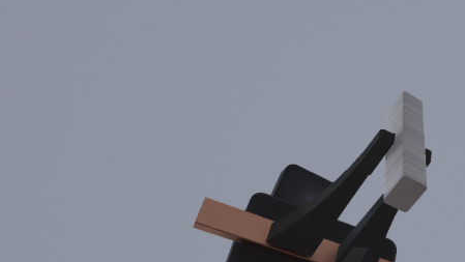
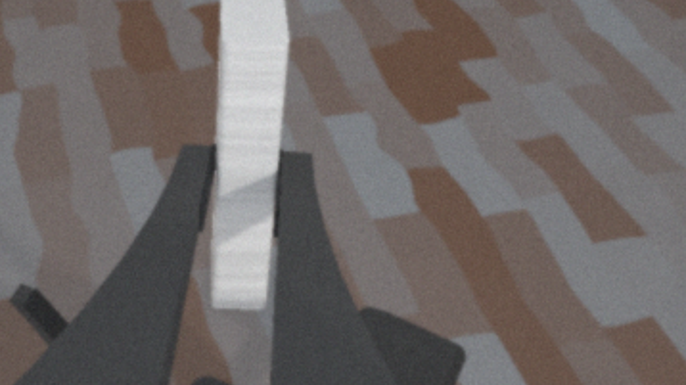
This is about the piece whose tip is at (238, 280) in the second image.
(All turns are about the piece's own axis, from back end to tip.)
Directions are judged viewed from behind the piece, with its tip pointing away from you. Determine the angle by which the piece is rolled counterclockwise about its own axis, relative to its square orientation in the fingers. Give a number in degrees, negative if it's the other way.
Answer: +6
